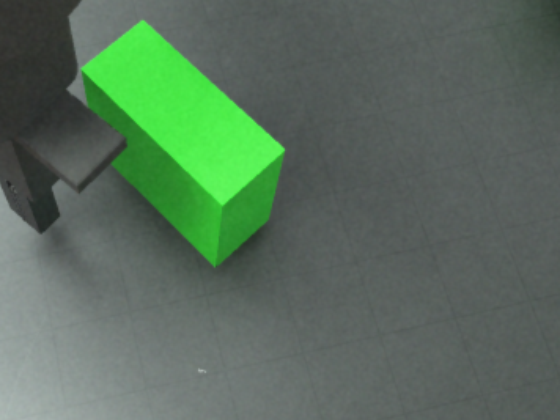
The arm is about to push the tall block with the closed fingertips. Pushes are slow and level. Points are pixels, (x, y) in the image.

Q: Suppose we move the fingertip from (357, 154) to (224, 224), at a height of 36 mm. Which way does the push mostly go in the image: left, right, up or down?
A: left

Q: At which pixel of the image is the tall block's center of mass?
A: (180, 149)

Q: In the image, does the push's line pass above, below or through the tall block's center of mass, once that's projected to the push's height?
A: Below it

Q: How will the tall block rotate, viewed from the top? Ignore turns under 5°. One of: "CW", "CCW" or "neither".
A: CW
